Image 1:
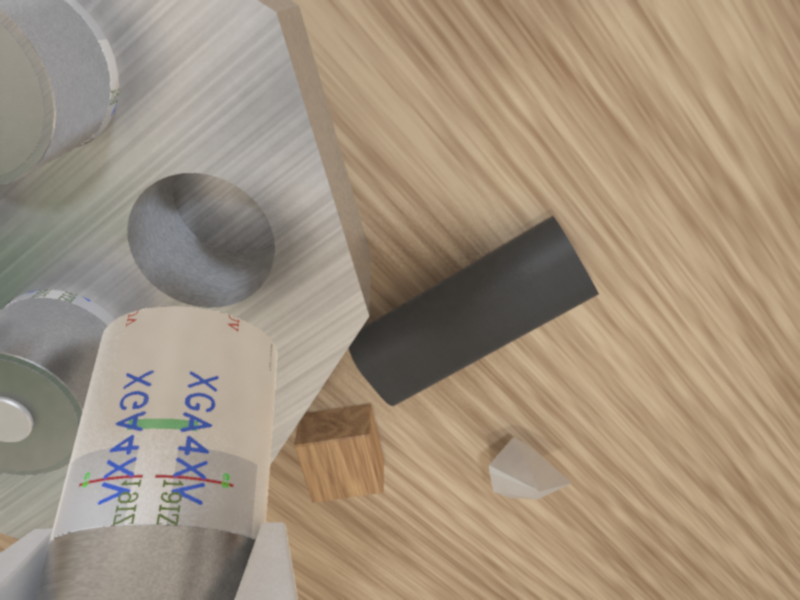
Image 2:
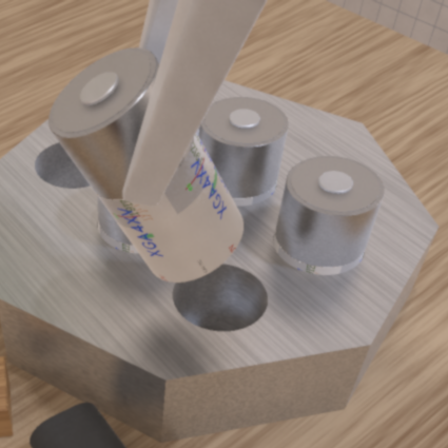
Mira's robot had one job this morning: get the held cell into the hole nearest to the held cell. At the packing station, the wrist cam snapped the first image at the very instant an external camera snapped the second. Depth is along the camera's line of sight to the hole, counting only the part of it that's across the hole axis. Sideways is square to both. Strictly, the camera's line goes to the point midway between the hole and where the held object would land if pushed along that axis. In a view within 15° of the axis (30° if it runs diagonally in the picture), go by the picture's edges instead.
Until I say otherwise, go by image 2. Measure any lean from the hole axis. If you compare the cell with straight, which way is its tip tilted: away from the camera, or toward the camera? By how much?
Away from the camera, 6 degrees
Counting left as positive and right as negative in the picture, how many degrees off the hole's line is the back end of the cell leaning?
28°
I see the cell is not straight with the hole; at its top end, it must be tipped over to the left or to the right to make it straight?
It must be tipped to the right.
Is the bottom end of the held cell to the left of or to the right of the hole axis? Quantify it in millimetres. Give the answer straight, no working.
left, 10.5 mm
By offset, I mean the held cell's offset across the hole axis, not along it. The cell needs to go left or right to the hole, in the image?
Right
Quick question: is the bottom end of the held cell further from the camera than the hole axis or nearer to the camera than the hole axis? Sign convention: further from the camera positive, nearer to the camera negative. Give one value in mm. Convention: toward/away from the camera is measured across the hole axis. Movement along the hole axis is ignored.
-5.5
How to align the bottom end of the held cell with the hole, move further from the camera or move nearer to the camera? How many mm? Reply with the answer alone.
further, 5.5 mm
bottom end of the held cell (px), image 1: [192, 350]
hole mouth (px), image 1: [201, 243]
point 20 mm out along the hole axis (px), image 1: [175, 281]
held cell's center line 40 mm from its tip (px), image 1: [158, 567]
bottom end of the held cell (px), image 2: [195, 242]
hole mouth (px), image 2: [219, 296]
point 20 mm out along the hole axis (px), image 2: [226, 253]
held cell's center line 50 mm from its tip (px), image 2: [120, 122]
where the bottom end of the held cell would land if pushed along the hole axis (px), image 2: [188, 304]
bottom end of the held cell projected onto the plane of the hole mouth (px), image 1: [225, 286]
